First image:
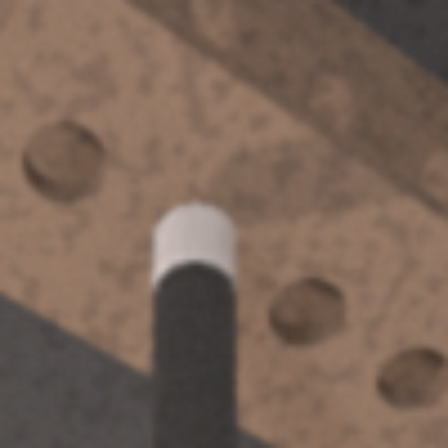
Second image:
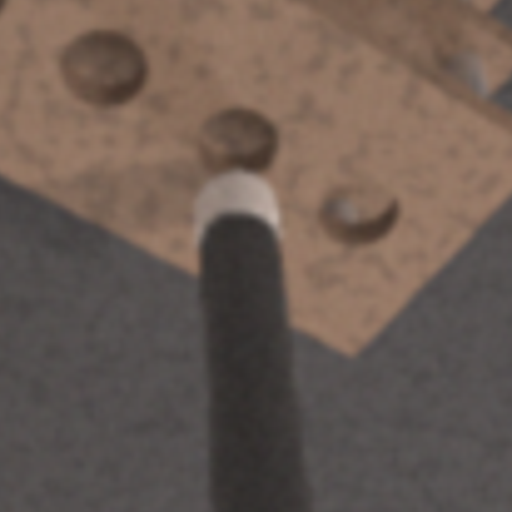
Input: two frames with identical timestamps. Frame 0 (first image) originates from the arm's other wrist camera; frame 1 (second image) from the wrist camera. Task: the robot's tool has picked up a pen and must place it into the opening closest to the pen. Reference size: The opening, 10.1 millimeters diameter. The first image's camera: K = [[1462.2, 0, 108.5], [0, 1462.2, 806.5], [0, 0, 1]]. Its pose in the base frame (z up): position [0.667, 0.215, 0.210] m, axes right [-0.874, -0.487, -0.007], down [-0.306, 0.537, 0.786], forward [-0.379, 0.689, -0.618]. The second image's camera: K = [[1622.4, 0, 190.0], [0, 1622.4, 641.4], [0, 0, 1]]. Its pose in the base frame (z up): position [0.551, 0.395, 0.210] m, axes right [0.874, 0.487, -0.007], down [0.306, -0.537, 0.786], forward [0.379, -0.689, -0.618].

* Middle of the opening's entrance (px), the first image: (191, 241)
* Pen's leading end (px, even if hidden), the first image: (195, 233)
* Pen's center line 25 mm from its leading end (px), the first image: (193, 388)
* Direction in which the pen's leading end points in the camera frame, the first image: [0.04, -0.87, 0.49]
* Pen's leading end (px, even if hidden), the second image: (235, 205)
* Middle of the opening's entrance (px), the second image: (236, 144)
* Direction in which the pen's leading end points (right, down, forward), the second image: [-0.02, -0.68, 0.73]
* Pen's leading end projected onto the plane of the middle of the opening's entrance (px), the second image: (235, 176)
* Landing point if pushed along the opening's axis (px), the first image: (193, 207)
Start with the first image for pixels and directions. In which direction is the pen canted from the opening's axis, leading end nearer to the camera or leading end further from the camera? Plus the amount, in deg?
Nearer, 9°
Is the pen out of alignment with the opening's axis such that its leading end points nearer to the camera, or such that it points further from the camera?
Nearer
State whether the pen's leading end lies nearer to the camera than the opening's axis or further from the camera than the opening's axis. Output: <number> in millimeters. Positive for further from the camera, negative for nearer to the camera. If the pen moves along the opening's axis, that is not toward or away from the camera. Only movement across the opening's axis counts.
-4.5
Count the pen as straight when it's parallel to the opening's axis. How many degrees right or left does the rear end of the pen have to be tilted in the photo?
2° right.
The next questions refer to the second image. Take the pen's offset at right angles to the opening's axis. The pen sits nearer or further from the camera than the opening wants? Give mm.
Further, 4.5 mm.
